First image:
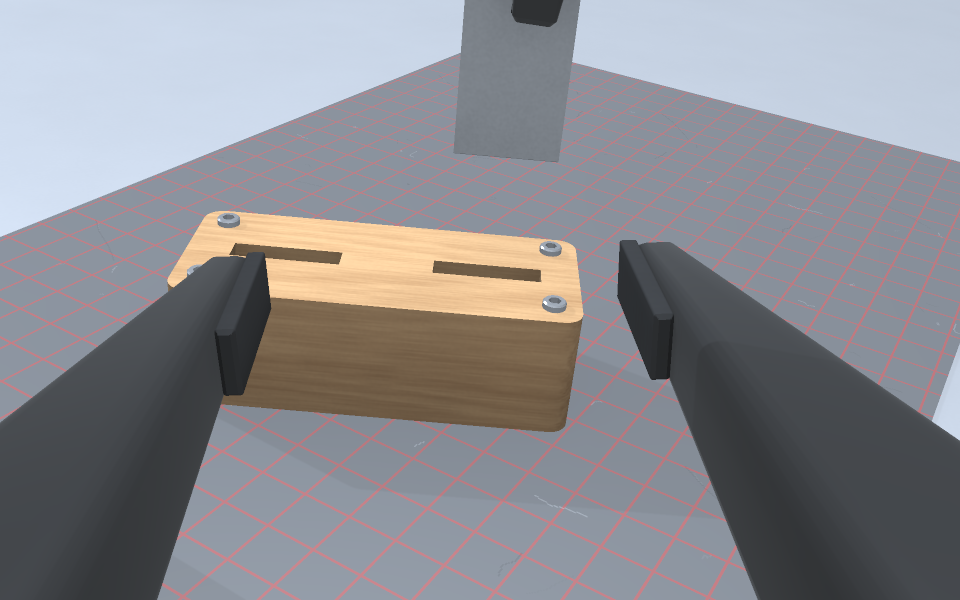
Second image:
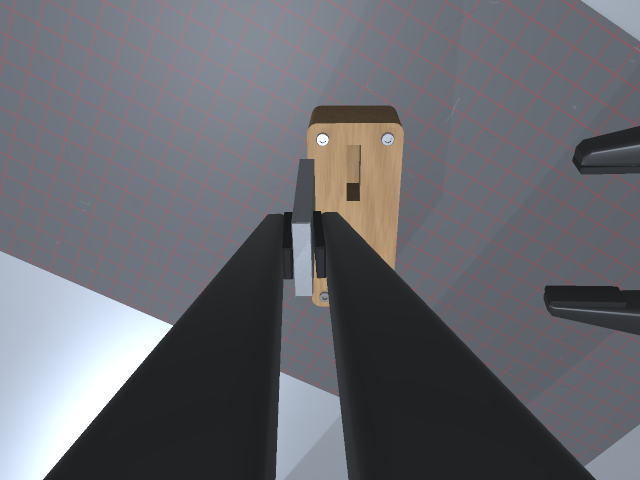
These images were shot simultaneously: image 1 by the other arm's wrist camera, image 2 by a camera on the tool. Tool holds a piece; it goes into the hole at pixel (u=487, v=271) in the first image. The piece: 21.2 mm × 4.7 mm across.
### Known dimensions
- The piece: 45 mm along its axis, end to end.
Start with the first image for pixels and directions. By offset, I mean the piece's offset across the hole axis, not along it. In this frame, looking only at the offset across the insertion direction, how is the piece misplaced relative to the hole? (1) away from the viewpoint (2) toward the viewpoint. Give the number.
1
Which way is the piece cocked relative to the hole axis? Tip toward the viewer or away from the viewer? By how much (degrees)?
2° away
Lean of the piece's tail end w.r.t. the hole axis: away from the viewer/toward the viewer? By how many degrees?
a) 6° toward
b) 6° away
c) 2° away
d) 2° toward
d
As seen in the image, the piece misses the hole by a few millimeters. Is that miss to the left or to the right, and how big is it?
To the right, 1.3 mm
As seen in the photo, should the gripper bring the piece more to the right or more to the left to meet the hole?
It should bring it more to the left.
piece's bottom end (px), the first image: [506, 153]
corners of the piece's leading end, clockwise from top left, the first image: [454, 144], [557, 153], [558, 162], [453, 153]
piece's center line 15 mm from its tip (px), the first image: [513, 82]
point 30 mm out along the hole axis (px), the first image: [501, 129]
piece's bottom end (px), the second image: [308, 189]
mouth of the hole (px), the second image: [353, 173]
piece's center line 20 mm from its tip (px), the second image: [305, 216]
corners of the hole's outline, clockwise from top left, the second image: [346, 144], [361, 144], [359, 201], [346, 201]
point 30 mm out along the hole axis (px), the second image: [354, 208]
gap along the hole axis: 19.2 mm
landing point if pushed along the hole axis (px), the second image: [311, 169]
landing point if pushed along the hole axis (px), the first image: [497, 237]
